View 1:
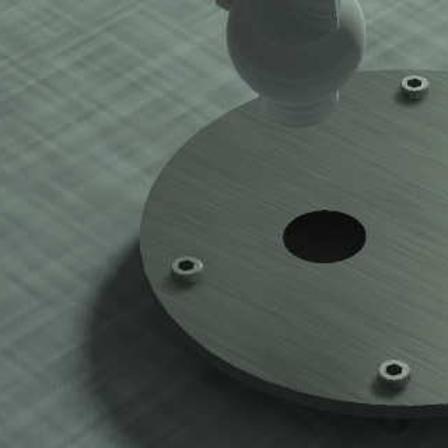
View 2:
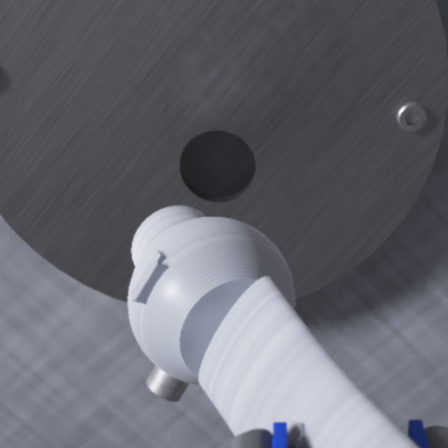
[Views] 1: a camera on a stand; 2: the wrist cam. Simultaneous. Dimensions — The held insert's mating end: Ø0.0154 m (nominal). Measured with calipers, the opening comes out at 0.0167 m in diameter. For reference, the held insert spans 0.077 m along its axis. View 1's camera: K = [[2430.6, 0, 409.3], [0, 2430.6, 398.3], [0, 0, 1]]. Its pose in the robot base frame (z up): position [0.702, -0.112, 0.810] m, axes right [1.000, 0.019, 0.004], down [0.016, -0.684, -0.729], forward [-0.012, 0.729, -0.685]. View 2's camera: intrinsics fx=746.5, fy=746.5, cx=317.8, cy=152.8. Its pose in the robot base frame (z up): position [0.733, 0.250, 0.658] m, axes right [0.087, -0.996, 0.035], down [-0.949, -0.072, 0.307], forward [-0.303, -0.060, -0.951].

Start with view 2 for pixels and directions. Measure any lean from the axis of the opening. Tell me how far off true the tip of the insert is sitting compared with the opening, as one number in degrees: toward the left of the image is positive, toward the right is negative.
23°

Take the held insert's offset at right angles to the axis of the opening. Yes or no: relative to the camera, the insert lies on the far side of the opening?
Yes

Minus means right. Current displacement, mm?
4 mm

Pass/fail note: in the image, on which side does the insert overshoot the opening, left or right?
Left

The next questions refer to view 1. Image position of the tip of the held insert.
(299, 94)

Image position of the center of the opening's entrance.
(324, 236)

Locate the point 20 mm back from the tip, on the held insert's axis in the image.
(296, 40)

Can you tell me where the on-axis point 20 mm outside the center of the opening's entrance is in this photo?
(322, 156)

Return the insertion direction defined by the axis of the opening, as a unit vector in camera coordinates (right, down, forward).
[0.00, 0.73, 0.68]

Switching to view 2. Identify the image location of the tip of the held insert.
(173, 243)

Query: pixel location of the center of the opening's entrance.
(217, 166)

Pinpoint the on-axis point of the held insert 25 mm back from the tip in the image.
(218, 307)

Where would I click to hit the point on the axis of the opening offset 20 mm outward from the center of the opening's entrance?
(208, 200)

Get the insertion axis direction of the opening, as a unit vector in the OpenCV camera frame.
[-0.03, -0.31, 0.95]

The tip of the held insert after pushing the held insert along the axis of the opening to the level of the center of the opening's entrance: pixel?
(194, 184)

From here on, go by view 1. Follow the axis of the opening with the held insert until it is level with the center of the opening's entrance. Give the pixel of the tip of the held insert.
(303, 220)
